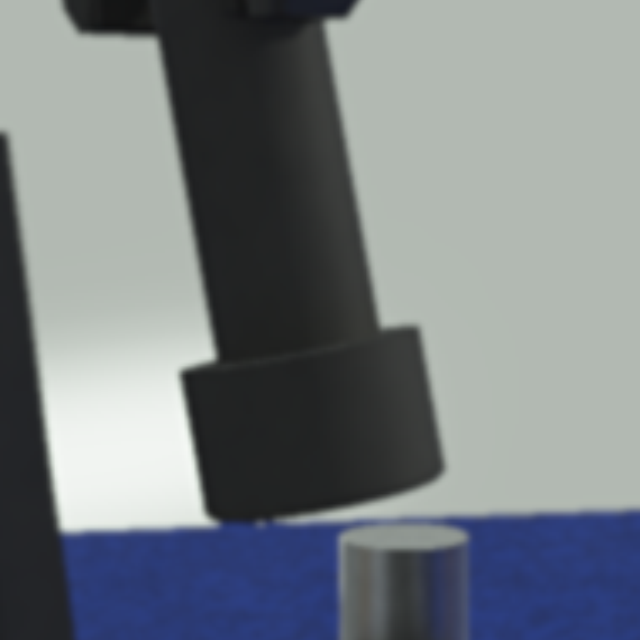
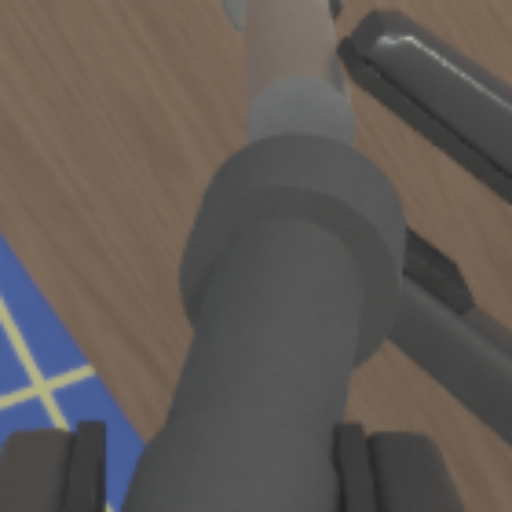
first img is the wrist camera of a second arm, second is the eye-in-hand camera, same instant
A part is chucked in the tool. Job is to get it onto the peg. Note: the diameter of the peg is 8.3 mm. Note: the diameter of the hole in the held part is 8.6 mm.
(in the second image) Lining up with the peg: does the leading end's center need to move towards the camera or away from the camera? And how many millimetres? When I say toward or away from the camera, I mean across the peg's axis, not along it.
Towards, 6.5 mm
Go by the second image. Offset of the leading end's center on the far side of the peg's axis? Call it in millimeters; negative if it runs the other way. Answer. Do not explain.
6.5
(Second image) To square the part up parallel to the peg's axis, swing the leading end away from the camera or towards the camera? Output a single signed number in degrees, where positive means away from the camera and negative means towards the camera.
6
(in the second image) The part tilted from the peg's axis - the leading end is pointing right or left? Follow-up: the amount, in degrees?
Right, 9°
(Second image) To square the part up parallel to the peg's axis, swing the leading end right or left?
Left
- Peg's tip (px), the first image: [404, 536]
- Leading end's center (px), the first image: [326, 495]
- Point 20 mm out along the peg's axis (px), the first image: [405, 229]
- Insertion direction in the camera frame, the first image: [0.00, 1.00, 0.02]
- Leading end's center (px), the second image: [302, 227]
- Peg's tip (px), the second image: [300, 129]
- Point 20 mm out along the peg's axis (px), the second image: [312, 217]
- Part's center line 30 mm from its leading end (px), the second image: [248, 451]
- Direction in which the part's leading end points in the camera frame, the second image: [0.15, -0.30, 0.94]
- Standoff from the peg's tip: 3.5 mm
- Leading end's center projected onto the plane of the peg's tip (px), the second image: [301, 212]
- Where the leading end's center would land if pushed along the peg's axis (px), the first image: [326, 550]
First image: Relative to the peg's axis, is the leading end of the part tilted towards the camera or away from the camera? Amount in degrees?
Towards, 2°
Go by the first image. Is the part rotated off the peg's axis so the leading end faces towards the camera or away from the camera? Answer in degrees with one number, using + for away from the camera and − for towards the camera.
-2
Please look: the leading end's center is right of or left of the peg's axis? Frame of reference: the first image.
Left
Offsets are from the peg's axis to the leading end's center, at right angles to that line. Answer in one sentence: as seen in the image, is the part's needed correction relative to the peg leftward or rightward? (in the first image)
Its needed correction is rightward.
